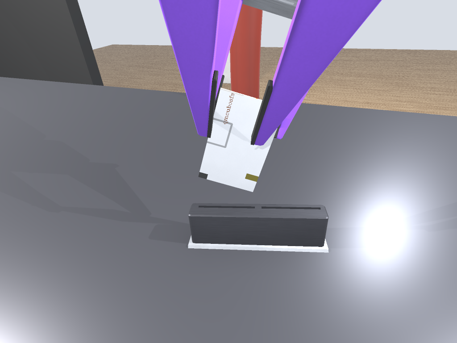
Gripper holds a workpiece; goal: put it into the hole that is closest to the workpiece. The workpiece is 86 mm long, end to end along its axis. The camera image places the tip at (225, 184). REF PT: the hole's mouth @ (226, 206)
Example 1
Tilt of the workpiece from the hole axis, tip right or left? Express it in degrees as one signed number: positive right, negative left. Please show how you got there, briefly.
Tip at (225, 184)
50 mm back along its center line: (240, 137)
If it were straight, that would be at (222, 135)
The difference has a component of 17.6 px right
At about 1.16 px/mm, that's 17.6 / 1.16 = 15.2 mm
Its back end leans asin(15.2 / 50) = 18° that way, so its tip points left
Final answer: -18
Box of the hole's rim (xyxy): [198, 205, 254, 208]
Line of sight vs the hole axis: 54 deg
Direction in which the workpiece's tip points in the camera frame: [-0.26, 0.83, 0.49]
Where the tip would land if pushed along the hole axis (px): (227, 205)
